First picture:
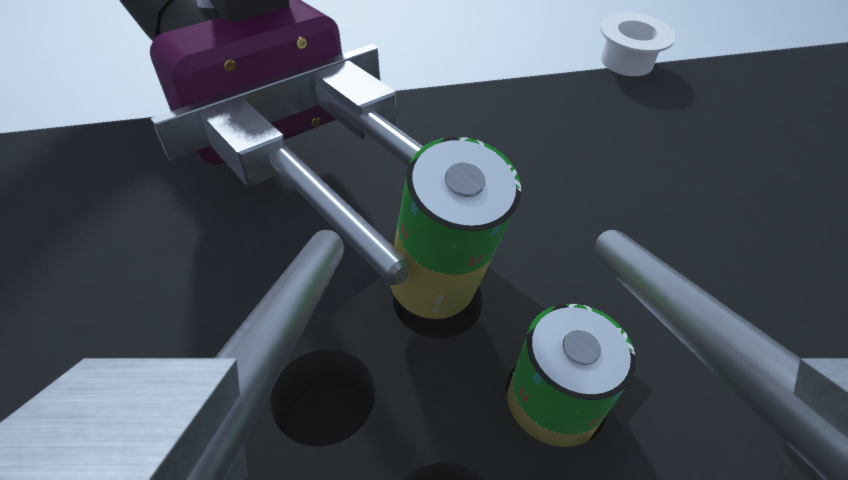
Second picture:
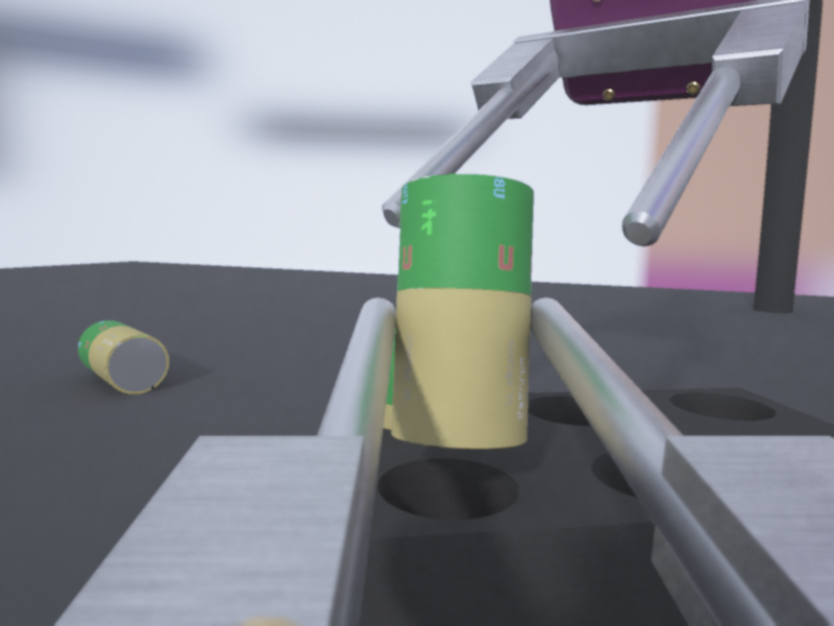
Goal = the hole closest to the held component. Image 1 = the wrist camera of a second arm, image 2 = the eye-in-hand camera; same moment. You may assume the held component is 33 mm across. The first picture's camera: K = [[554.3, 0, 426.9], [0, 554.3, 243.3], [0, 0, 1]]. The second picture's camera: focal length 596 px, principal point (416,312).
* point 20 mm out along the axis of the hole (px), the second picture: (450,408)
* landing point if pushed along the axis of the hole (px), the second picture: (456,488)

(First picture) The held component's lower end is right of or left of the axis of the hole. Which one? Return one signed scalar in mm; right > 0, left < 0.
-2.7

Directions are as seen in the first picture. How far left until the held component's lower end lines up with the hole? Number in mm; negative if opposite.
-2.7
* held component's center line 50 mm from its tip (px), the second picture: (465,234)
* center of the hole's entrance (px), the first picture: (437,298)

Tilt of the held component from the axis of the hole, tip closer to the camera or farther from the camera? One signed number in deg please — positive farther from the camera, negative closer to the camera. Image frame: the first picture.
9
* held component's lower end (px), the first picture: (432,278)

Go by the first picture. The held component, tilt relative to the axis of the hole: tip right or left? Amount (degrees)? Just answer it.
left, 6 deg

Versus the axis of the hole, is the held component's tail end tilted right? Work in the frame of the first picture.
yes
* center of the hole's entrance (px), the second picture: (448,485)
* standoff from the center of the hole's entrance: 13.2 mm
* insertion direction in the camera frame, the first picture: [-0.04, 0.65, 0.76]
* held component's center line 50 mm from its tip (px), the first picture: (457,202)
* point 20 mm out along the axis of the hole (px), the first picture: (441,267)
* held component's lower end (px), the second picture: (458,437)
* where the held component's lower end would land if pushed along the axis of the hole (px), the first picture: (431,298)
